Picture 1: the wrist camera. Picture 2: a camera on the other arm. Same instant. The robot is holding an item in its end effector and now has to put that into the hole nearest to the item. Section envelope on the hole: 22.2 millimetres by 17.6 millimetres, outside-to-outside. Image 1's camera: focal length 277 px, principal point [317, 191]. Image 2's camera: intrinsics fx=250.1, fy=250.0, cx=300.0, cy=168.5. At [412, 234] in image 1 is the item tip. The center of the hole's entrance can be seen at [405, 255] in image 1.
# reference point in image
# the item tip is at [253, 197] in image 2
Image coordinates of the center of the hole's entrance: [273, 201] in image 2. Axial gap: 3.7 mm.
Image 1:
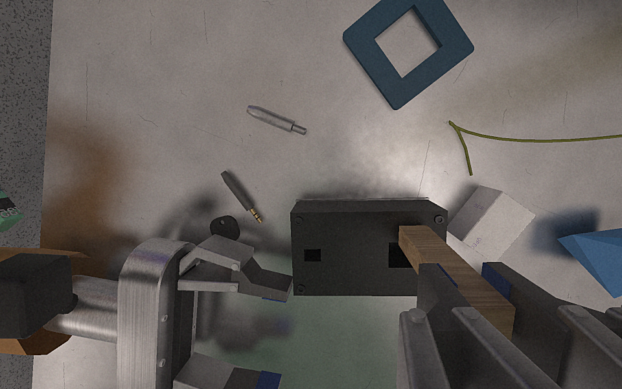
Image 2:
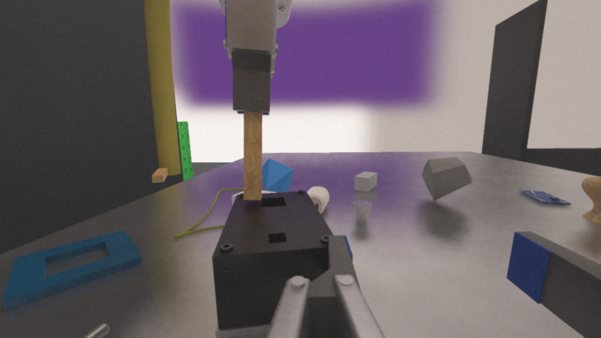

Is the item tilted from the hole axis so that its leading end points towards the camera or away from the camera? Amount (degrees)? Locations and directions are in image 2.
Towards, 1 deg

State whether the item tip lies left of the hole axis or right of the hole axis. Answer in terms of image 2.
Left

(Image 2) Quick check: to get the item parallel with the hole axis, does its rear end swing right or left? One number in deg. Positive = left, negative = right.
3

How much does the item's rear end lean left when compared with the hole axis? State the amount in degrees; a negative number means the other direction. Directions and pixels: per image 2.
-3

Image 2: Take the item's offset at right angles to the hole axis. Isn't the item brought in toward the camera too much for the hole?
No
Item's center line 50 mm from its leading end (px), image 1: [446, 275]
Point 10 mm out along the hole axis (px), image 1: [409, 261]
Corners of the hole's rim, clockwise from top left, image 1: [388, 242], [423, 242], [422, 267], [388, 267]
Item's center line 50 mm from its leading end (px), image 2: [253, 129]
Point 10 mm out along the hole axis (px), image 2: [272, 188]
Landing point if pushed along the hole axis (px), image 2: [253, 201]
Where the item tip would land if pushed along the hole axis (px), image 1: [410, 233]

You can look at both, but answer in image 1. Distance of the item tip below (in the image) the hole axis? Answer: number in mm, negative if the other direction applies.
-15

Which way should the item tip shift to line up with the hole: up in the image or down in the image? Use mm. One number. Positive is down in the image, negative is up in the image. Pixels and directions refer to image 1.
15

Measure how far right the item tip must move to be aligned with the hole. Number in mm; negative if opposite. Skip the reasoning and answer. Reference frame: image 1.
-3

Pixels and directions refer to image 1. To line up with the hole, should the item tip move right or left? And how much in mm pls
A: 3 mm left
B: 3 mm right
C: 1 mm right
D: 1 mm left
A

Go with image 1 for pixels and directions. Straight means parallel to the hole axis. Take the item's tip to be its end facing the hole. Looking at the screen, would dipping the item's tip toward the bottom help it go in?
Yes

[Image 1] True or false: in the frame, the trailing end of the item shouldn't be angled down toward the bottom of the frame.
True
